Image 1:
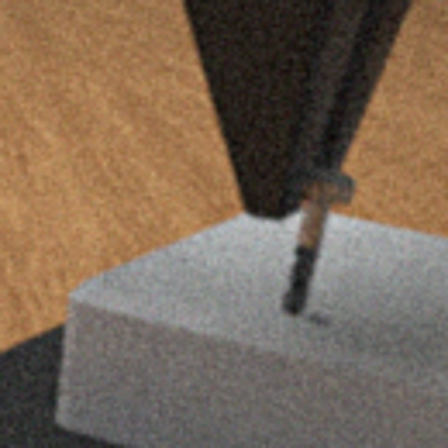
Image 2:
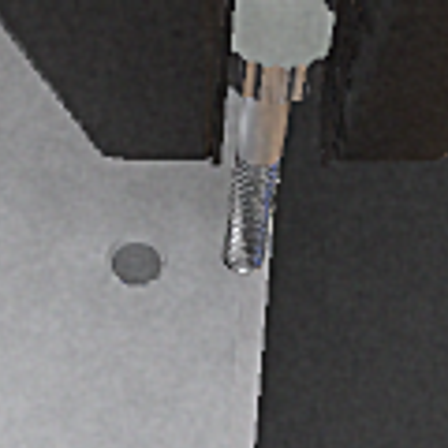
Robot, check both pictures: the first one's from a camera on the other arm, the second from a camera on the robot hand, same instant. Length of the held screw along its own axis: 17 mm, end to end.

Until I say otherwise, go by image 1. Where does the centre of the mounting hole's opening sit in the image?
(322, 320)
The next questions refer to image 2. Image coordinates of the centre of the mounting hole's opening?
(136, 259)
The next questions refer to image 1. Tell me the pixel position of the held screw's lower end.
(291, 312)
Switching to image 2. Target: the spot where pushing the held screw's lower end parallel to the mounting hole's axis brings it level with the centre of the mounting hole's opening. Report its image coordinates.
(240, 282)
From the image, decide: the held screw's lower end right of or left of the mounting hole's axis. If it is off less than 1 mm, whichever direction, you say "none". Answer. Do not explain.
Right
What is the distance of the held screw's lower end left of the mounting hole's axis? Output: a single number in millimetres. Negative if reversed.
-7.4
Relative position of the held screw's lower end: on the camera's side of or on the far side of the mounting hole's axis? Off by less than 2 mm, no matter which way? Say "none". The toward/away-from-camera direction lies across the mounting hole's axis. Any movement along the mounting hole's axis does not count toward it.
none
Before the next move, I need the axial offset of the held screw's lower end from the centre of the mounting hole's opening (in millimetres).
2.4 mm
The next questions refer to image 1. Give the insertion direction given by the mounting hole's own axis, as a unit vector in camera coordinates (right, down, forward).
[-0.10, 0.99, 0.13]
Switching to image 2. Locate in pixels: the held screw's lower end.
(243, 259)
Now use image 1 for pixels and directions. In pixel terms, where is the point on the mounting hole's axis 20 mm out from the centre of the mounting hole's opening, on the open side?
(341, 154)
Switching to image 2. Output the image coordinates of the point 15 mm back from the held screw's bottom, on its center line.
(273, 54)
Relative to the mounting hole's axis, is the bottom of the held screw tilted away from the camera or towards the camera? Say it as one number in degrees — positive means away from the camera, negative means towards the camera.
-8.3
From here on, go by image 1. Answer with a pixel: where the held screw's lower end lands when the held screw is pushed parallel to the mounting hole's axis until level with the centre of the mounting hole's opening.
(288, 332)
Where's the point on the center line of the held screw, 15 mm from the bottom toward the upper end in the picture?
(322, 189)
